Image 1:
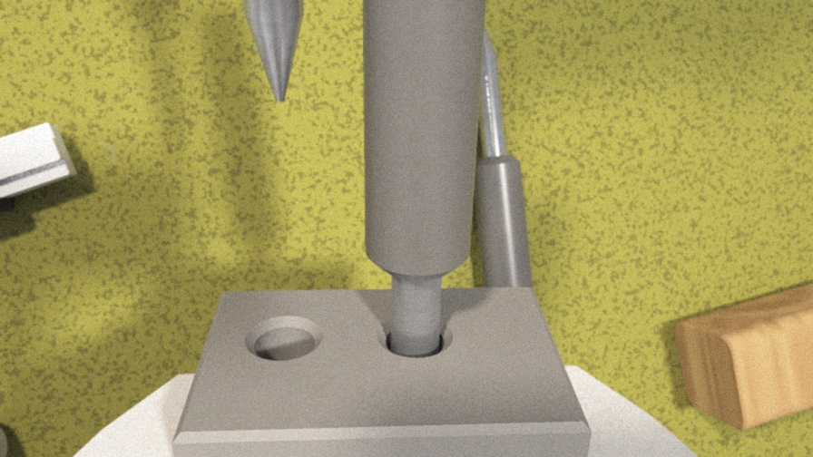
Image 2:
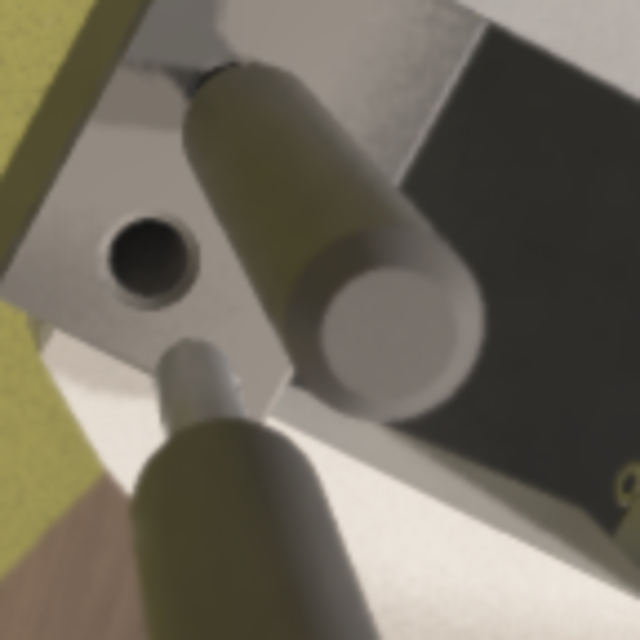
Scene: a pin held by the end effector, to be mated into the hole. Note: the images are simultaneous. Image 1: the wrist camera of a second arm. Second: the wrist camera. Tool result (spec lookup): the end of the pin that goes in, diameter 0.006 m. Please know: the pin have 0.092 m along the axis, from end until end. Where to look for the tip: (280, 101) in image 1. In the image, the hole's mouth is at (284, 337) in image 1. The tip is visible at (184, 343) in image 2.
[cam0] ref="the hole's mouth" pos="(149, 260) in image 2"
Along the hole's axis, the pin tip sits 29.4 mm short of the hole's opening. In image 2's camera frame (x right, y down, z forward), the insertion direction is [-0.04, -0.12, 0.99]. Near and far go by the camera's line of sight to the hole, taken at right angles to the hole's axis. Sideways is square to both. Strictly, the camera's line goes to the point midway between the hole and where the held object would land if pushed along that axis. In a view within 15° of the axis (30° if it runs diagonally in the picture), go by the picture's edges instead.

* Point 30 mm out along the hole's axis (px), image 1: (266, 98)
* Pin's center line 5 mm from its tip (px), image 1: (276, 52)
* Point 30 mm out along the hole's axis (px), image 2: (187, 364)
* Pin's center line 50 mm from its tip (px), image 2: (253, 611)
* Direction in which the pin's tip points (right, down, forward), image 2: [0.00, -0.11, 0.99]
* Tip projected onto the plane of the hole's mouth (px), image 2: (147, 244)
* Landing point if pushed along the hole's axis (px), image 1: (295, 333)

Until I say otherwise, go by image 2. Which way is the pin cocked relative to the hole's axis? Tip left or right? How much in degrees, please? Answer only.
Right, 2°

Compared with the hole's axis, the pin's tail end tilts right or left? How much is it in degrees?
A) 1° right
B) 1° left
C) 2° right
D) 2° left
D

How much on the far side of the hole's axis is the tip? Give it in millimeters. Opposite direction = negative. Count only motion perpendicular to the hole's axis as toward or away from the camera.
-1

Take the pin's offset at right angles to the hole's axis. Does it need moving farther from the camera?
Yes.

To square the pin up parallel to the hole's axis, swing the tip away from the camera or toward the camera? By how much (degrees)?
Toward, 1°
